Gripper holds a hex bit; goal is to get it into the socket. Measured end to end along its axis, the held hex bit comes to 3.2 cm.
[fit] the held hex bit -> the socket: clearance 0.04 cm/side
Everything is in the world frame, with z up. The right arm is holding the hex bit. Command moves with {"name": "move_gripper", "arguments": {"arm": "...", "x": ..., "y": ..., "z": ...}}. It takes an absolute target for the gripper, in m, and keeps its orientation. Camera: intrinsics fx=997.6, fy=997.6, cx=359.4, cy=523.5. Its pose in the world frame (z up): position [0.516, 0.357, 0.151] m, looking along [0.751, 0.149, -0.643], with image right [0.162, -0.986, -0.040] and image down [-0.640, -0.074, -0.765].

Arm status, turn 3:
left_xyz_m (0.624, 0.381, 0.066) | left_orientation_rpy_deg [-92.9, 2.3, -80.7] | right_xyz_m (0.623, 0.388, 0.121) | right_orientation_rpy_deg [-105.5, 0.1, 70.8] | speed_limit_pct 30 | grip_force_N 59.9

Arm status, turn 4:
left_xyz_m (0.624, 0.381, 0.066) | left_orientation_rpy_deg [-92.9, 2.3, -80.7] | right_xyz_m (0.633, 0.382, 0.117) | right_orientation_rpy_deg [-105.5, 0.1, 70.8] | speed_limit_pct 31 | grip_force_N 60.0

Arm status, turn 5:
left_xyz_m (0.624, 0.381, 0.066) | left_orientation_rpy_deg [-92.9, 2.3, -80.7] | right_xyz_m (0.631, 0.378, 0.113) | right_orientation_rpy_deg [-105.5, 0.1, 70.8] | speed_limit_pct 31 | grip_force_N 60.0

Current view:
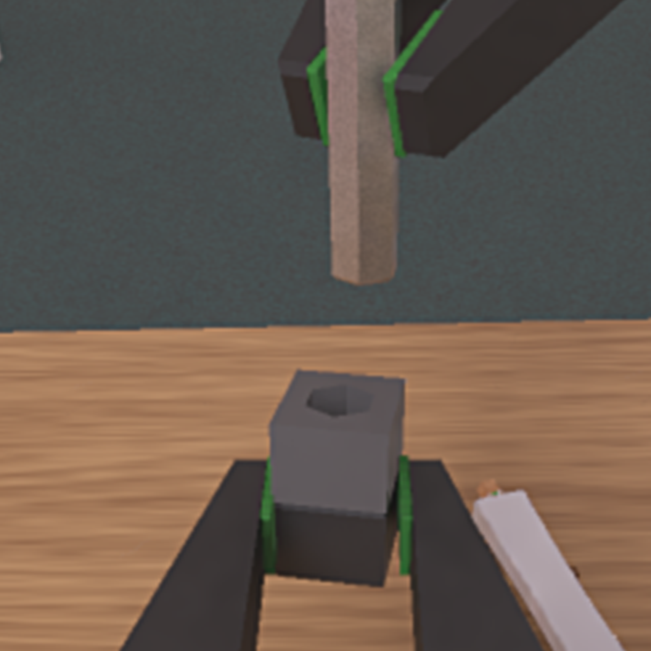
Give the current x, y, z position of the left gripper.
(0.624, 0.381, 0.066)

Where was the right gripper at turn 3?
(0.623, 0.388, 0.121)

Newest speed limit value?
31%
